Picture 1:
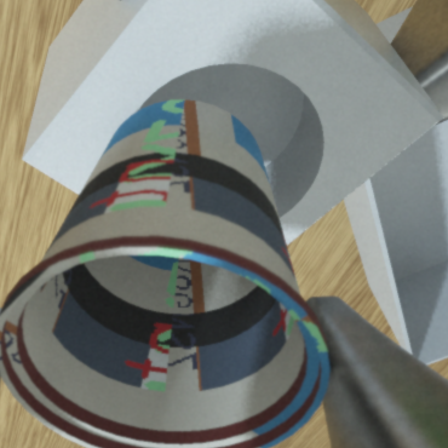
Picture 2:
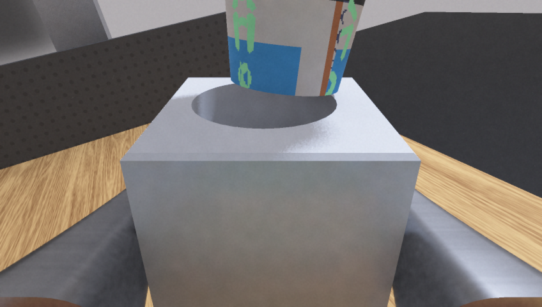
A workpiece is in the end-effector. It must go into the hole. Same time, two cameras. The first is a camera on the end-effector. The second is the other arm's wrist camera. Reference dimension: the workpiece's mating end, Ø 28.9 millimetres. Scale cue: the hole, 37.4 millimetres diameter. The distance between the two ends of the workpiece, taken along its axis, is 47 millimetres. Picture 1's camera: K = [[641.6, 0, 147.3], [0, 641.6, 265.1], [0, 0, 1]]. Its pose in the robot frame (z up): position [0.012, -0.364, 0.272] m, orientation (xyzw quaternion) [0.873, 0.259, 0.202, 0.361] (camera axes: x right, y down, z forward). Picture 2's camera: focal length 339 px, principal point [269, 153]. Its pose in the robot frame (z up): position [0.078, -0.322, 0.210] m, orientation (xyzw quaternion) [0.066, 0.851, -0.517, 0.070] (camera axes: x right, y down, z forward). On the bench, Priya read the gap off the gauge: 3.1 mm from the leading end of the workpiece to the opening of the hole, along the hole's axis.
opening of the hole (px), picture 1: [222, 159]
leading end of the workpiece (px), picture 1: [183, 172]
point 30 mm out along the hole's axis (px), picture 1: [242, 266]
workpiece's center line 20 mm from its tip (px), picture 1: [174, 241]
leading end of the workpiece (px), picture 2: [284, 83]
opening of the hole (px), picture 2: [264, 100]
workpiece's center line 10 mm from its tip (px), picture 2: [288, 44]
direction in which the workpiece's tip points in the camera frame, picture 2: [-0.09, 0.92, 0.38]
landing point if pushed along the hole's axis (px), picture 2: [284, 94]
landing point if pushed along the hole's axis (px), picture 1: [182, 162]
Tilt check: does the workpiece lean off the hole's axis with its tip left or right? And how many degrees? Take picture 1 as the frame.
7° right
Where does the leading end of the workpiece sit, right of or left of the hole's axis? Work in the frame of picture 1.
left
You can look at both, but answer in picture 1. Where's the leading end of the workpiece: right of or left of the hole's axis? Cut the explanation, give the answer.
left
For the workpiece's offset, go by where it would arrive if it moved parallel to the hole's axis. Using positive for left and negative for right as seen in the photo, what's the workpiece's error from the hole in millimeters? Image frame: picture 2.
-5.3 mm
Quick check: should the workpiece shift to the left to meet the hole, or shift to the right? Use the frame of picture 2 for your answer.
It should shift to the left.
